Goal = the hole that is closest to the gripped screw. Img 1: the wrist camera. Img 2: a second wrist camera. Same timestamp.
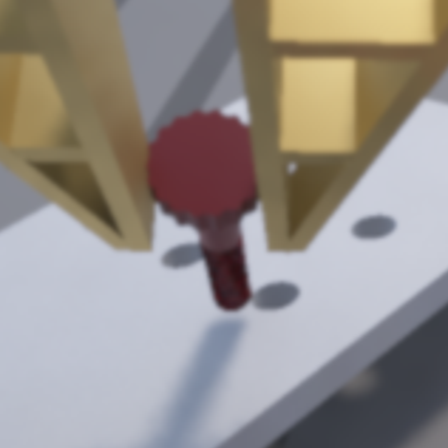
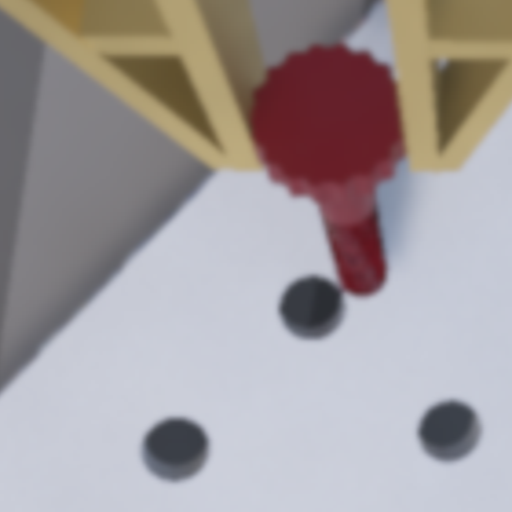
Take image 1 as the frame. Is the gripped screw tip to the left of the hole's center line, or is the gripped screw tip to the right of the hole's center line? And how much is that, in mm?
5.2 mm left
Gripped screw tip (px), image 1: [232, 294]
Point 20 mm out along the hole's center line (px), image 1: [242, 158]
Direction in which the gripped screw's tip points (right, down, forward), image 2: [-0.04, 0.43, 0.90]
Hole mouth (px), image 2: [312, 307]
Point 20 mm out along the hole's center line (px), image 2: [326, 365]
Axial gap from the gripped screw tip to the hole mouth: 3.7 mm

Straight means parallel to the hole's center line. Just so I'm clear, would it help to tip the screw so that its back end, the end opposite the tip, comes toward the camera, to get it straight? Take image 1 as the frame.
No
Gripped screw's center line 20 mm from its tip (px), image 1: [218, 224]
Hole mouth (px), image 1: [275, 295]
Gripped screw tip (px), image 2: [362, 274]

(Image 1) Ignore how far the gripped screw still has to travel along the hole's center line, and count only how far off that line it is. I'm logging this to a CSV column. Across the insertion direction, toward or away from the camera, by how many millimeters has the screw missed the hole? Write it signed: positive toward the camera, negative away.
3.0

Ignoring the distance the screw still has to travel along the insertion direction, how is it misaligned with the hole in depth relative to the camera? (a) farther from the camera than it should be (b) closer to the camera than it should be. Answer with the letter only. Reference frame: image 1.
b

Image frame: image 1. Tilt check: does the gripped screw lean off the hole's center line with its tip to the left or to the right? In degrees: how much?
2 degrees left
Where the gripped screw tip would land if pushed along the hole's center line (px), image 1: [238, 318]
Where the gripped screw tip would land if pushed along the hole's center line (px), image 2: [359, 266]
